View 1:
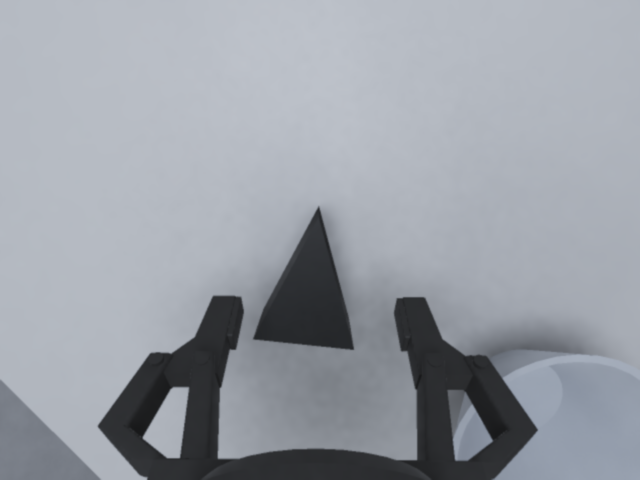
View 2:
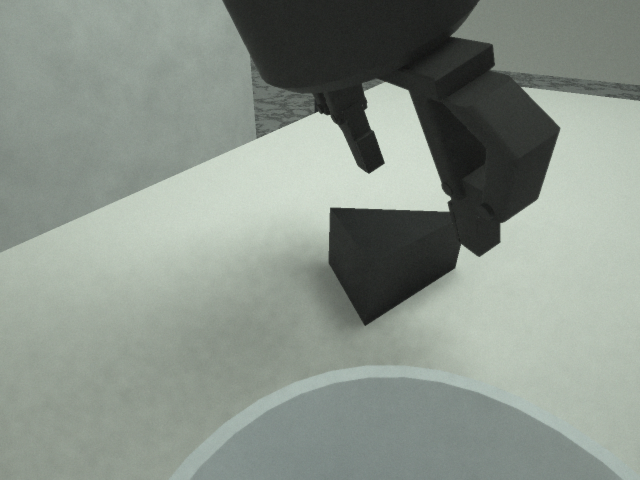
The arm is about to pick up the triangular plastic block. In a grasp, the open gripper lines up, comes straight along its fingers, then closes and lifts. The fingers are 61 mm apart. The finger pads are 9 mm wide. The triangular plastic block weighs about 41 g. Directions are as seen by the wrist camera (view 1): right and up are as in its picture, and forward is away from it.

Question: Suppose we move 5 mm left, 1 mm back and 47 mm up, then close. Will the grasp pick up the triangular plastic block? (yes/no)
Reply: no
